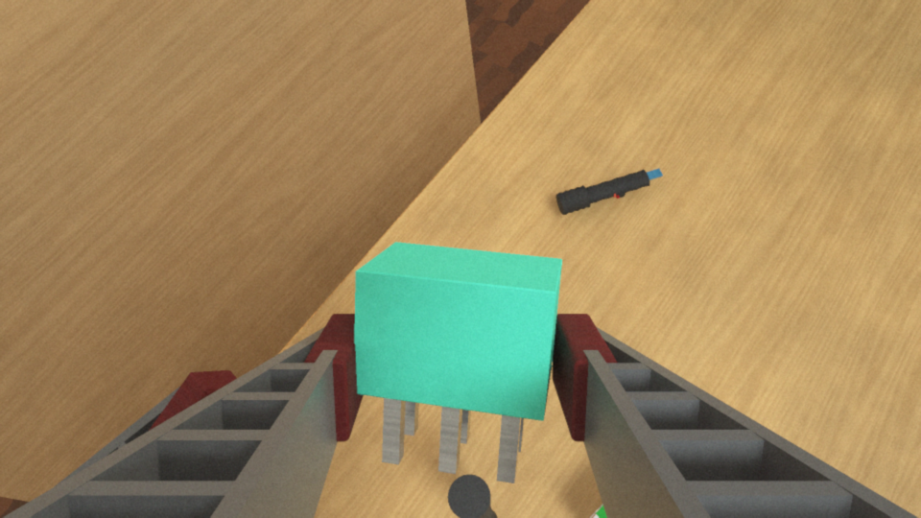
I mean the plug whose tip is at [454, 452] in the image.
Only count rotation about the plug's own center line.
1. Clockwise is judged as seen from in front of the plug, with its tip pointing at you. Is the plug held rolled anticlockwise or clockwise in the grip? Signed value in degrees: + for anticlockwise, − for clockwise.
11
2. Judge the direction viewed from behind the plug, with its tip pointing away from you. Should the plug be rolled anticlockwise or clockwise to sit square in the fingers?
anticlockwise
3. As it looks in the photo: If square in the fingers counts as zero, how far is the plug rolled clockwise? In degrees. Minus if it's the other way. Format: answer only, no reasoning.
11
